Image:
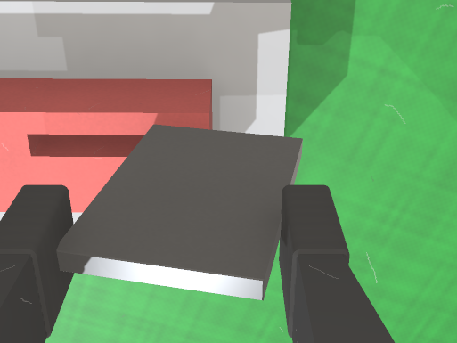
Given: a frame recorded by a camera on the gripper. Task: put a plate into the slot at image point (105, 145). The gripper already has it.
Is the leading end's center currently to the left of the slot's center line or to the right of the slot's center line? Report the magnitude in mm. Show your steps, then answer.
Leading end at x=226, y=139, slot at x=105, y=145
Gap along the axis ≈ 3.9 mm
Pushed straight in, it lands at x=226, y=131
Its miss has a component of 115.7 px right
Scale that way ≈ 4.27 px/mm
Offset = 115.7 / 4.27 = 27.1 mm
Final answer: 27.1 mm right

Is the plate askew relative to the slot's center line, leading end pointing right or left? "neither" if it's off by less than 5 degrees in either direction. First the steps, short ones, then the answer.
Leading end at x=226, y=139
50 mm back along its center line: x=156, y=273
If it were straight, that would be at x=224, y=278
The difference has a component of 66.7 px left
At about 6.29 px/mm, that's 66.7 / 6.29 = 10.6 mm
Its tail end leans asin(10.6 / 50) = 12° that way, so its leading end points right
Final answer: right

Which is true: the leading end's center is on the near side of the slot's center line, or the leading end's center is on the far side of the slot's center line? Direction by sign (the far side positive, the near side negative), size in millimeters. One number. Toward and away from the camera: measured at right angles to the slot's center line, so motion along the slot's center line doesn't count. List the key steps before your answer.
Leading end at x=226, y=139, slot at x=105, y=145
Gap along the axis ≈ 3.9 mm
Pushed straight in, it lands at x=226, y=131
Its miss has a component of 39.3 px to the near side
Scale that way ≈ 3.8 px/mm
Offset = 39.3 / 3.8 = 10.3 mm
Final answer: -10.3

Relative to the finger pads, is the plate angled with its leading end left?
no

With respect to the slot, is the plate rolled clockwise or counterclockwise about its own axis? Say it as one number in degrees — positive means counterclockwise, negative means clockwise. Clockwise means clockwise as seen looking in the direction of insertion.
0

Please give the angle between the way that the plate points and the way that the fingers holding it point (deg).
13

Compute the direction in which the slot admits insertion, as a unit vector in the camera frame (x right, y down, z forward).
[0.00, -0.52, 0.85]

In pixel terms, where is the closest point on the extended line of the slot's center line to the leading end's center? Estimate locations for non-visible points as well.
x=102, y=153
